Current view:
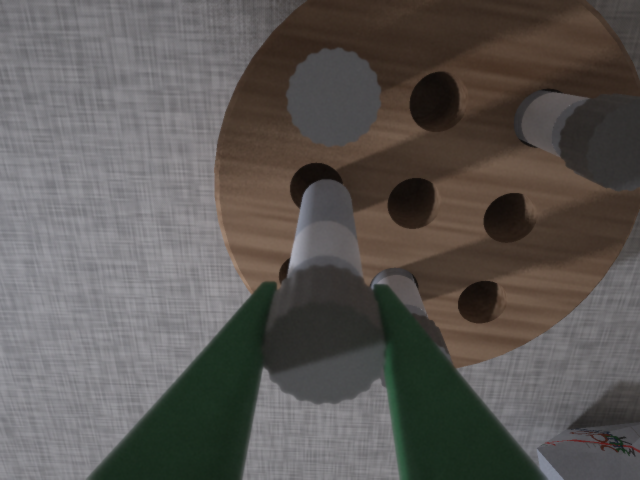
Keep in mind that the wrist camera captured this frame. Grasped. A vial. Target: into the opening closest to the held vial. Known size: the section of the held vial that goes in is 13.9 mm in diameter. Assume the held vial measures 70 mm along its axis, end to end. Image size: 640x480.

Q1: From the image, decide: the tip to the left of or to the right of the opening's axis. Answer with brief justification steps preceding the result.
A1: Tip at [326, 202], opening at [316, 189]
Gap along the axis ≈ 3.1 mm
Pushed straight in, it lands at [326, 199]
Its miss has a component of 10.5 px to the right
Scale that way ≈ 3.49 px/mm
Offset = 10.5 / 3.49 = 3.0 mm
So: Right

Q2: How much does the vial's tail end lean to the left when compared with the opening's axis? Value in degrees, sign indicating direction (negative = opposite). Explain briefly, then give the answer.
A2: Tip at [326, 202]
50 mm back along its center line: [325, 287]
If it were straight, that would be at [325, 287]
The difference has a component of 0.0 px to the right
At about 5.59 px/mm, that's 0.0 / 5.59 = 0.0 mm
Its tail end leans asin(0.0 / 50) = 0° that way
So: 0

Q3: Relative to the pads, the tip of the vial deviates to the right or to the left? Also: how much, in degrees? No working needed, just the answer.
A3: 0 degrees

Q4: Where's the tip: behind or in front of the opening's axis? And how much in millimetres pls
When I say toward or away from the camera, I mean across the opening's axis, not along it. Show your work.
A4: Tip at [326, 202], opening at [316, 189]
Gap along the axis ≈ 3.1 mm
Pushed straight in, it lands at [326, 199]
Its miss has a component of 9.1 px away from the viewer
Scale that way ≈ 3.36 px/mm
Offset = 9.1 / 3.36 = 2.7 mm
So: 2.7 mm behind

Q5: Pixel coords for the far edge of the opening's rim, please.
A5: [315, 214]

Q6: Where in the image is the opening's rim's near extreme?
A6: [318, 162]

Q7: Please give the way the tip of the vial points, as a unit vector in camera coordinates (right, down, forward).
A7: [0.02, -0.38, 0.92]

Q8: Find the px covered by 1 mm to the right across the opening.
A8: 3.5

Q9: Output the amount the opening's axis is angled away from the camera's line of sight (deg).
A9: 16

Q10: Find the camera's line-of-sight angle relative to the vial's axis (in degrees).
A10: 18
